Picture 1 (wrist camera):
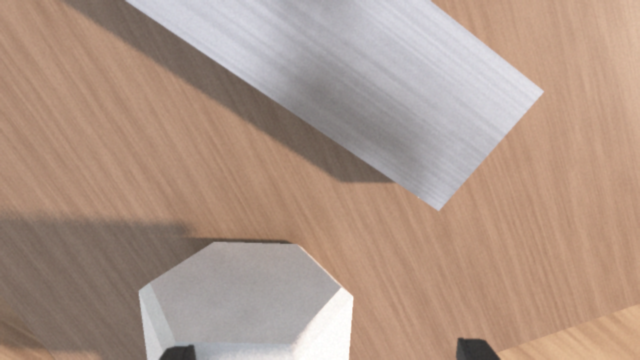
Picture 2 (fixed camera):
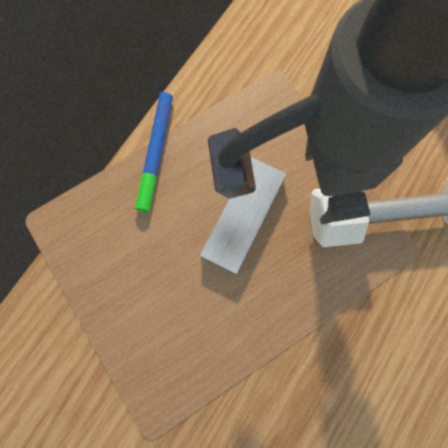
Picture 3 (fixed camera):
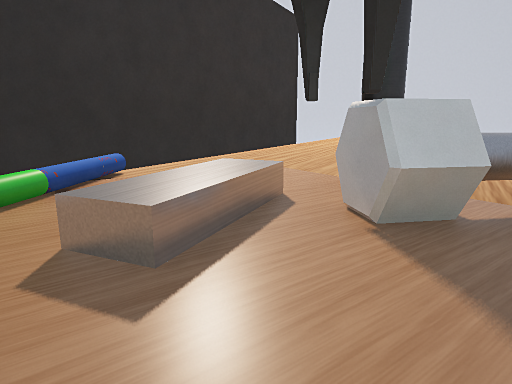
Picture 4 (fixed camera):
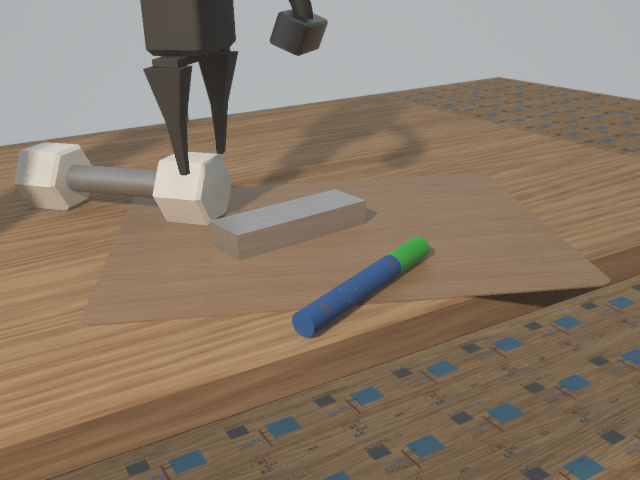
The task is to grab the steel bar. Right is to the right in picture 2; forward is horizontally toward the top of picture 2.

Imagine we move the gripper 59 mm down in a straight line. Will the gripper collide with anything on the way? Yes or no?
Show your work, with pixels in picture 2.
Path of the gripper's tip: (315, 189) to (304, 205)
Height above the table: 56 mm to -3 mm
After 4 mm, a finger hits the dumbbell at (323, 220).
Answer: Yes
